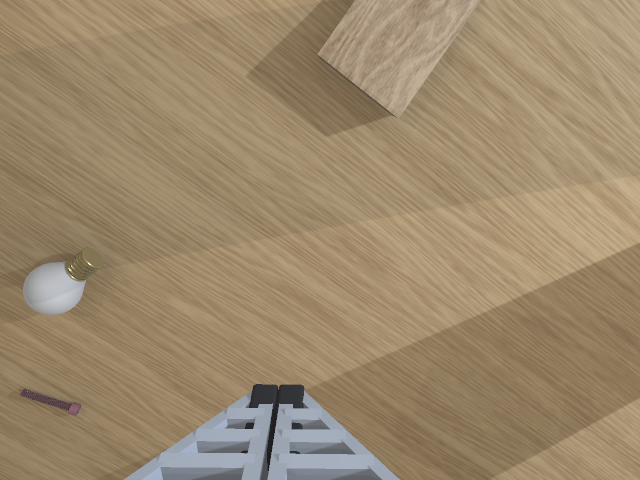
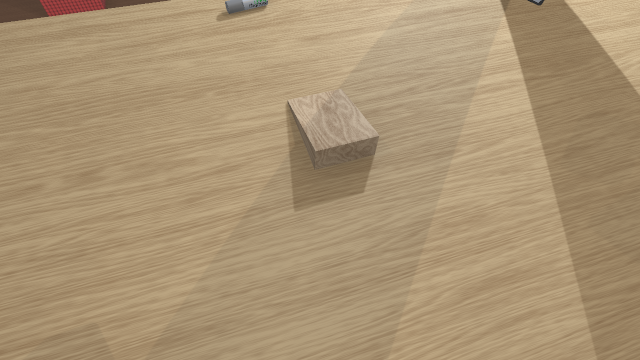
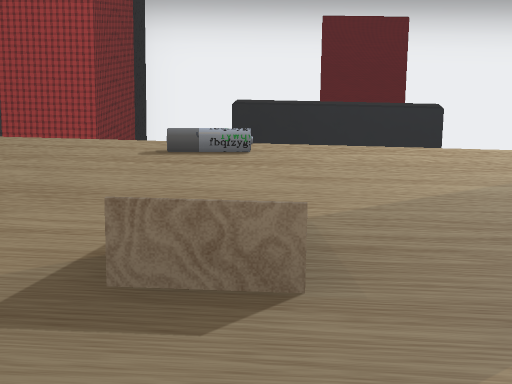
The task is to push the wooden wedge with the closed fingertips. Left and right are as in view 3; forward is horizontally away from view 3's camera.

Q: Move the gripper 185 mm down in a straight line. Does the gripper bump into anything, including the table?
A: No
